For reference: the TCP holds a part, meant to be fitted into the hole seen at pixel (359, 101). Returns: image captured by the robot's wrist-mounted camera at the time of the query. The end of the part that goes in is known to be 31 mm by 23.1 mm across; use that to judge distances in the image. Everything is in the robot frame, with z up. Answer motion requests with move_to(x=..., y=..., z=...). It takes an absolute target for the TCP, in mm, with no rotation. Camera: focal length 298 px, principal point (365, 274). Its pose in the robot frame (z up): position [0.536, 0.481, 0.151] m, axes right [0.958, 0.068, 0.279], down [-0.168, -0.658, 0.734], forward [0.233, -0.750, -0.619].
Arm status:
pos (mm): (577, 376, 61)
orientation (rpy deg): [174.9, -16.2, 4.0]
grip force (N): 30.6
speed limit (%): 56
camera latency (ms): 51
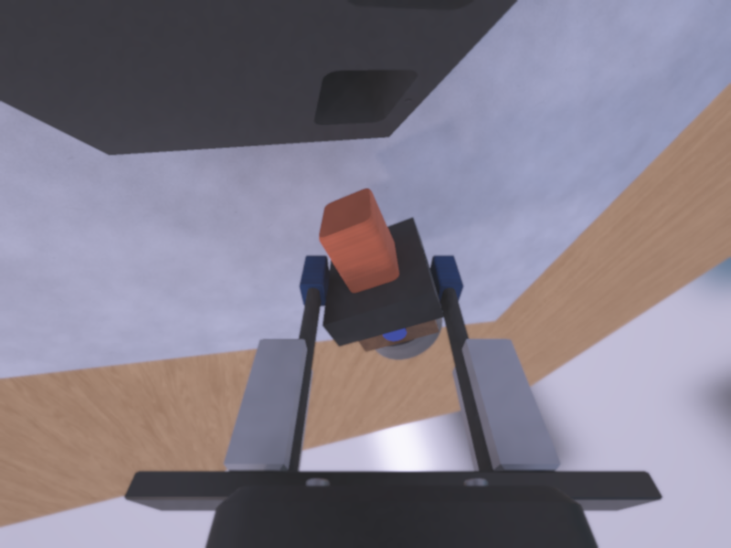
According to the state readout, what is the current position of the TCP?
(577, 376, 61)
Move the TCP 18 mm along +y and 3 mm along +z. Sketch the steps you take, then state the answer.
Now at (577, 376, 61)
Move by (0, 18, 3)
x: 577 + 0 = 577
y: 376 + 18 = 394
z: 61 + 3 = 64
Answer: move_to(x=577, y=394, z=64)
